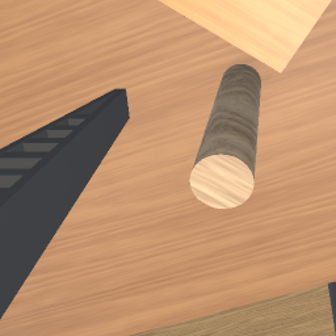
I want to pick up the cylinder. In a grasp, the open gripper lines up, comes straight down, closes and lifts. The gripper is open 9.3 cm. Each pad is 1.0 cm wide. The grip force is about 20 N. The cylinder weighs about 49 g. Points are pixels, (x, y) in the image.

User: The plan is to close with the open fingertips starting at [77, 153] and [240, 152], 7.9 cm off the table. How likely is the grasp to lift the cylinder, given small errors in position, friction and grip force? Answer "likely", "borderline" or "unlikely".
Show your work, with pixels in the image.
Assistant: Way in: a finger hits the cylinder at [237, 205].
Answer: unlikely
